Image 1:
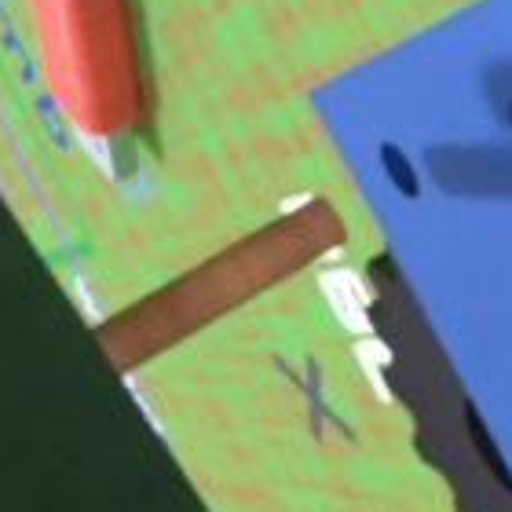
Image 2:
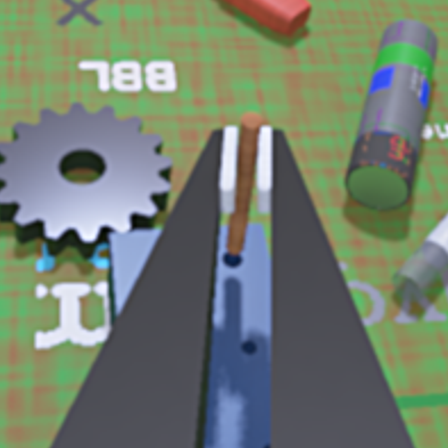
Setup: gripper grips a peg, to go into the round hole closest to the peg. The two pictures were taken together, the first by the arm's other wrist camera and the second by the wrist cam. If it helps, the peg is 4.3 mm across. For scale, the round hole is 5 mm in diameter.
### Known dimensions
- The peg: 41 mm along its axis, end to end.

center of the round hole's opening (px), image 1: (399, 170)
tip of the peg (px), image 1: (330, 219)
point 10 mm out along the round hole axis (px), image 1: (293, 226)
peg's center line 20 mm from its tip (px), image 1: (112, 349)
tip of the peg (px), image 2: (235, 246)
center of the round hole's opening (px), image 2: (232, 259)
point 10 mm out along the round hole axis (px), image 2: (237, 232)
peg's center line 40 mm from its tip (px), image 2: (251, 122)
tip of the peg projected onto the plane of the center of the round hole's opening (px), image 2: (230, 267)
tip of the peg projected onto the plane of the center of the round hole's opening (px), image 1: (413, 174)
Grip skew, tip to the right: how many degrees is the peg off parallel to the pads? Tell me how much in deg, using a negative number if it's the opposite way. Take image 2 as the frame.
-6
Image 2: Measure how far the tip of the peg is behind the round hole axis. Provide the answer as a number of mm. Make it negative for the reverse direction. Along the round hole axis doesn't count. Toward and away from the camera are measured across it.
-2.3
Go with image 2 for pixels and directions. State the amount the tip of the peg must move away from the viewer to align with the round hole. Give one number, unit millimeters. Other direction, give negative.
2.3
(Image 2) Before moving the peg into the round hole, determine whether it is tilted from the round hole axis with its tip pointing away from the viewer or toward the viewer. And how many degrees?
0 degrees
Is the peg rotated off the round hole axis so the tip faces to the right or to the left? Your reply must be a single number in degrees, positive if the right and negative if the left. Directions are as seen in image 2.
2
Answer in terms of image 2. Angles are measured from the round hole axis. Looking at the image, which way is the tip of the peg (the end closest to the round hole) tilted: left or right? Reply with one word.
right
